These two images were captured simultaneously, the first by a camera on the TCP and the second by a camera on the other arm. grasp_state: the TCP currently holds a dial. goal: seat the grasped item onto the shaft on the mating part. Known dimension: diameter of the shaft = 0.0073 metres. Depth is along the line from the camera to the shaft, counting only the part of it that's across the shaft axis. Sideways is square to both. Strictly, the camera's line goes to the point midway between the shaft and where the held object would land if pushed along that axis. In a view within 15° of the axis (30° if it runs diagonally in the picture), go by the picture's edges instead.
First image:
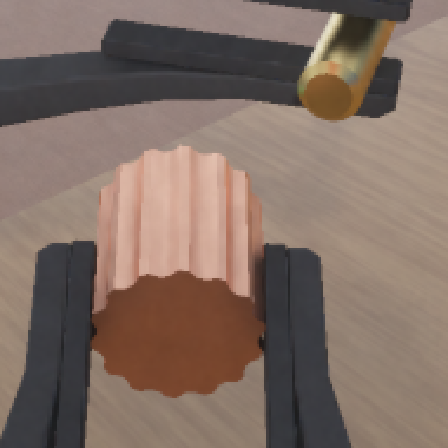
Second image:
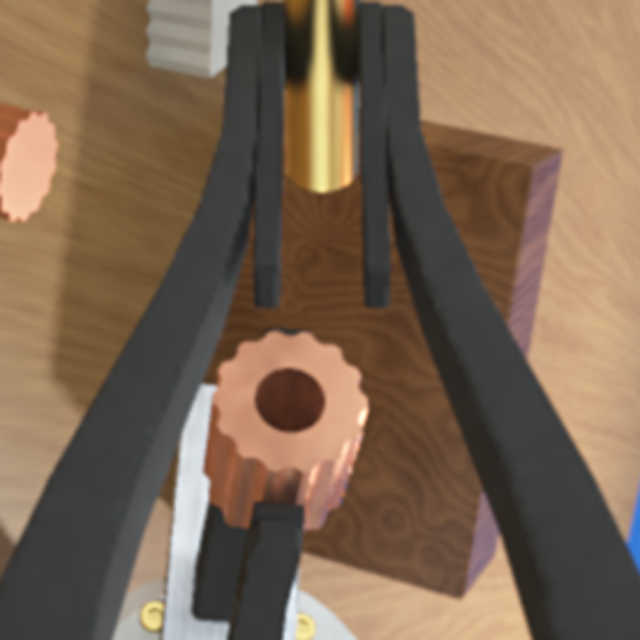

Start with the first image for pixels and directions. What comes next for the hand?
Tilt the dial's rear end 17.3° to the left, pivoting on its leading end. Shift the dial 8 mm to the right and 6 mm toward the viewer. Then slide it straight on.
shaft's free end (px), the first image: (328, 95)
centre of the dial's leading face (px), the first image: (179, 210)
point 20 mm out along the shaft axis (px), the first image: (284, 188)
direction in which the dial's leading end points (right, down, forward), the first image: [0.00, -0.69, 0.73]
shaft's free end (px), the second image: (321, 175)
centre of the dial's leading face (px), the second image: (290, 400)
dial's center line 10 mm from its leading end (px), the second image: (281, 440)
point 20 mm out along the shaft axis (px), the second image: (321, 314)
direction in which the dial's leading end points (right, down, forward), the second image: [0.11, -0.59, -0.80]
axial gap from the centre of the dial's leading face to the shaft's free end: 23 mm
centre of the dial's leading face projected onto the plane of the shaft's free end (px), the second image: (287, 241)
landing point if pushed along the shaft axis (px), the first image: (237, 105)
